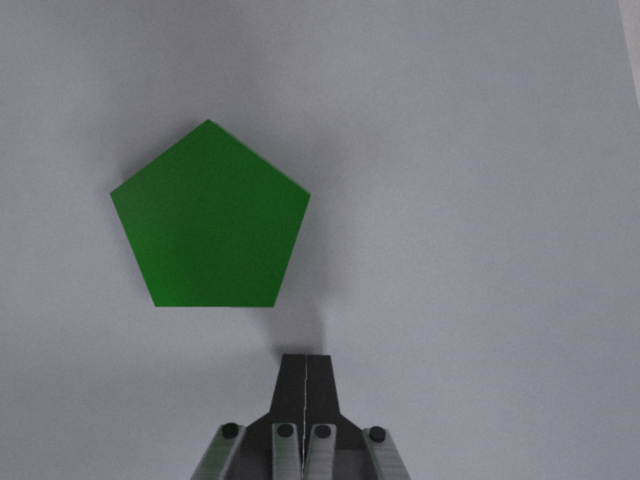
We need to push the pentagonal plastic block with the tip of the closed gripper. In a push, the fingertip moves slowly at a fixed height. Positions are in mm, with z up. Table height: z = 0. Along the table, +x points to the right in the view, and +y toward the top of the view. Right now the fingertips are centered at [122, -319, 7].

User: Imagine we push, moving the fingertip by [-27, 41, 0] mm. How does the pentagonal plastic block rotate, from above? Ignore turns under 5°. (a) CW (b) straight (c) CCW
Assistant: b
